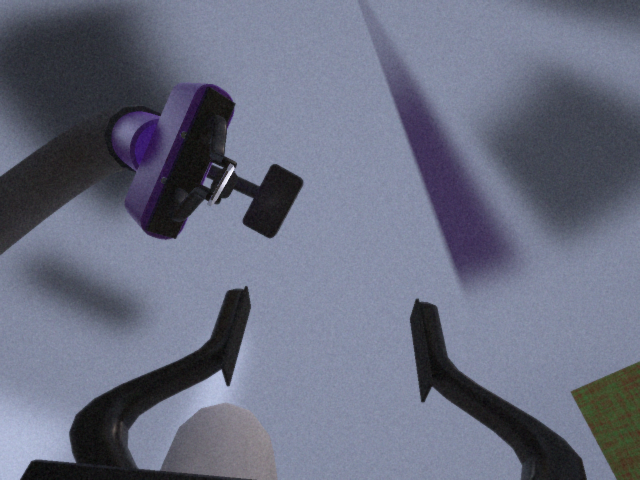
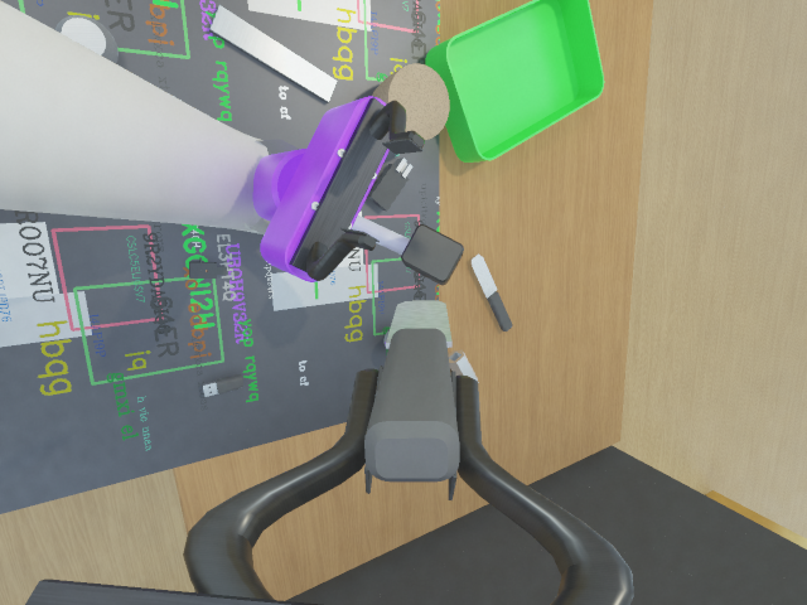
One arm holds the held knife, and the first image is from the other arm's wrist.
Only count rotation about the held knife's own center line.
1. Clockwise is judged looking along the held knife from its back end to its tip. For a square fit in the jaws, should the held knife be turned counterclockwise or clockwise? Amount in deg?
5.2° clockwise
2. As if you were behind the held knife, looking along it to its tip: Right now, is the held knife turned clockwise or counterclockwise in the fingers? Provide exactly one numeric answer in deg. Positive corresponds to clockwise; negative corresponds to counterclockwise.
-5.2
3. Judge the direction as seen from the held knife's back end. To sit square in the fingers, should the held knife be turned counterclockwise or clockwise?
Clockwise
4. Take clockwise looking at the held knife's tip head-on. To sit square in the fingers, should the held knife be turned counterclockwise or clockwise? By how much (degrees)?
5.2° counterclockwise
